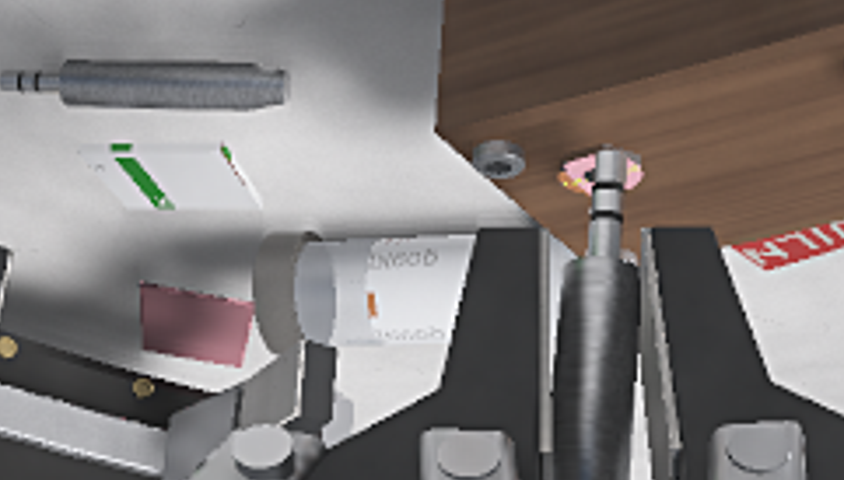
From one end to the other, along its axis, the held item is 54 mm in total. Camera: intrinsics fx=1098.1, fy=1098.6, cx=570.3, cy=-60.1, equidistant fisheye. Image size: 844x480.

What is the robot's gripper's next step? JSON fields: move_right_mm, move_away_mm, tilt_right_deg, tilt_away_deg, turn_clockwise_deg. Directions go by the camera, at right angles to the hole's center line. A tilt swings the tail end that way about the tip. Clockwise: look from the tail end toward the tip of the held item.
{"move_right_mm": -1.4, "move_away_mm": 10.6, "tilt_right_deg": 6, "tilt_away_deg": 0, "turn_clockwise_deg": 0}

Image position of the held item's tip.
(611, 153)

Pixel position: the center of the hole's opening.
(600, 175)

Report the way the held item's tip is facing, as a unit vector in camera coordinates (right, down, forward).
[0.08, -0.76, 0.64]

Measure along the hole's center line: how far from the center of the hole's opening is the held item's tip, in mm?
3.0 mm

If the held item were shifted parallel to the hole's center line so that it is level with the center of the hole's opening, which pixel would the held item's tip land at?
(610, 130)

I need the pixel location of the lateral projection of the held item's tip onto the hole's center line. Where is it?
(601, 197)
